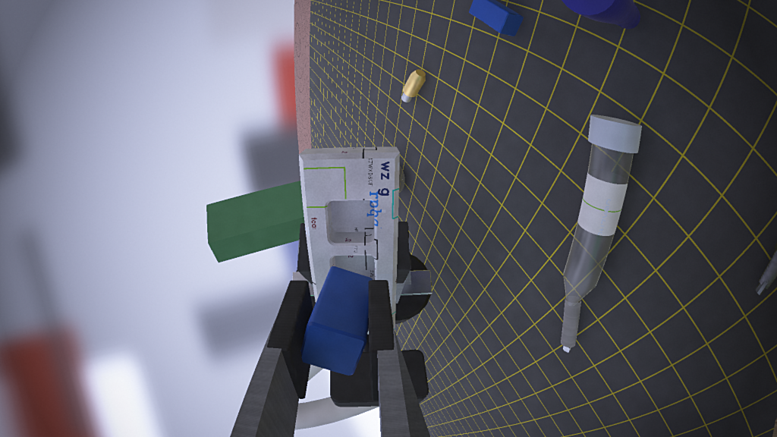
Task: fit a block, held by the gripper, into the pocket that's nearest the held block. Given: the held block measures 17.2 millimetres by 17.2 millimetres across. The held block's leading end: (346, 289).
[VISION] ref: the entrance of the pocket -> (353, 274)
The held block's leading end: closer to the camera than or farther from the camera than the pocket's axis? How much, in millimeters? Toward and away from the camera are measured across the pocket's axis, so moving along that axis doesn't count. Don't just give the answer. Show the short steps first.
Leading end at (346, 289), pocket at (353, 274)
Gap along the axis ≈ 17.3 mm
Pushed straight in, it lands at (349, 266)
Its miss has a component of 8.3 px closer to the camera
Scale that way ≈ 1.86 px/mm
Offset = 8.3 / 1.86 = 4.5 mm
Answer: Closer, 4.5 mm
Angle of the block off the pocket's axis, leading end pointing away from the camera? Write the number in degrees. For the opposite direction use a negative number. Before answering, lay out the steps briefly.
Leading end at (346, 289)
30 mm back along its center line: (334, 338)
If it were straight, that would be at (342, 345)
The difference has a component of 6.2 px closer to the camera
At about 2.14 px/mm, that's 6.2 / 2.14 = 2.9 mm
Its rear end leans asin(2.9 / 30) = 6° that way, so its leading end points farther from the camera
Answer: +6
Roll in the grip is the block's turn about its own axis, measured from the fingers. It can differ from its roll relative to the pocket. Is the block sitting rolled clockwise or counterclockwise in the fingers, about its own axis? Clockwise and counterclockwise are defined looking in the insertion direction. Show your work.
Across its leading end, its midline runs from (327, 283) to (366, 295)
Square in the fingers, that would run from (327, 288) to (366, 289)
So it's rolled about 19° clockwise
Answer: Clockwise
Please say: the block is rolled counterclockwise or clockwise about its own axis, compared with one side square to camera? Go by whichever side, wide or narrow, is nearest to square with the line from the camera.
Clockwise
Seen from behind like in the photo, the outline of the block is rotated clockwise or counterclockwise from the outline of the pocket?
clockwise
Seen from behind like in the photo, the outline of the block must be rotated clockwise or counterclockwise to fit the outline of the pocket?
counterclockwise
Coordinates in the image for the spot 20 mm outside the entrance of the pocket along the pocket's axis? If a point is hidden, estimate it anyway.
(352, 302)
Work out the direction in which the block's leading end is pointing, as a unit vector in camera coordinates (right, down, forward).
[0.00, -0.29, 0.96]
